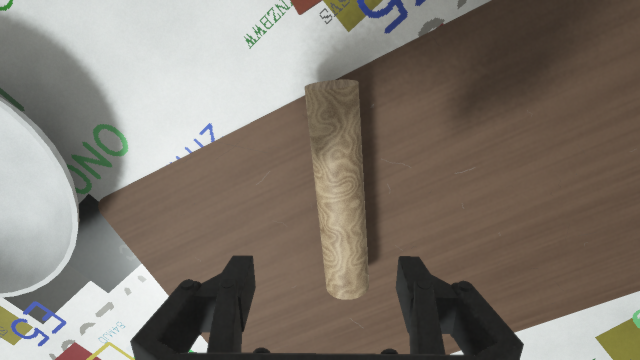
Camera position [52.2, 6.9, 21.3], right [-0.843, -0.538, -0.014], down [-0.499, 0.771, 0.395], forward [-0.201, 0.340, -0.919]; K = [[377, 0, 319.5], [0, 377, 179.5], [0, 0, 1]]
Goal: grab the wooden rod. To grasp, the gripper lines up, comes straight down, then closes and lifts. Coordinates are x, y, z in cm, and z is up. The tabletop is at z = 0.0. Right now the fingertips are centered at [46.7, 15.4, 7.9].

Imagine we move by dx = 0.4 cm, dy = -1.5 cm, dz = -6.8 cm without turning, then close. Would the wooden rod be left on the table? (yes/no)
no

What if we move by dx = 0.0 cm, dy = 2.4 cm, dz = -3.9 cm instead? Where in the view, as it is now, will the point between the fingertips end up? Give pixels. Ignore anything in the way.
[301, 258]

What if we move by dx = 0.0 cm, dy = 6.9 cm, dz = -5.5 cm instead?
[266, 292]

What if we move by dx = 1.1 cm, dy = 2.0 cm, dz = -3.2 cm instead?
[287, 251]

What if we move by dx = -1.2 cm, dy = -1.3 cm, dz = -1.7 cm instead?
[361, 241]

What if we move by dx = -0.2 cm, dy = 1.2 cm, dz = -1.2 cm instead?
[316, 276]

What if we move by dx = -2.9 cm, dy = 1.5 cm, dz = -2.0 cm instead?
[357, 294]

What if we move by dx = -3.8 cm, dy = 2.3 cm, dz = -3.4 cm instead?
[360, 292]
